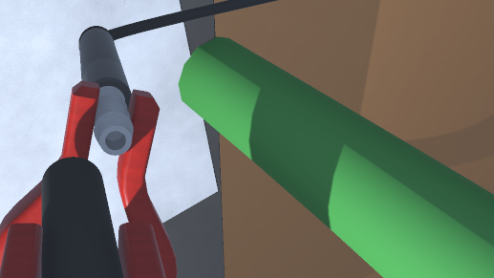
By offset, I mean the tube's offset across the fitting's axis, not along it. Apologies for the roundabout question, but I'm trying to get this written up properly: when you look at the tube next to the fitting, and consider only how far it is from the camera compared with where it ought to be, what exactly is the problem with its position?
It's too far from the camera
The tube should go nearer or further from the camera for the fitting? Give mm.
Nearer, 8.6 mm.
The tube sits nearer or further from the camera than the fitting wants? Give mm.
Further, 8.6 mm.
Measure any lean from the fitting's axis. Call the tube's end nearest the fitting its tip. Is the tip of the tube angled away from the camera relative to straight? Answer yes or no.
no
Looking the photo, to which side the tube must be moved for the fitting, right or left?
Right
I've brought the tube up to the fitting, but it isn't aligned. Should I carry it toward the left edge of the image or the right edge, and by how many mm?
The right edge, 9.6 mm
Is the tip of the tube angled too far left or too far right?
Too far left
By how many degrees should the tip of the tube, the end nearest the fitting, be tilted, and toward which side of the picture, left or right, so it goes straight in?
3° to the right
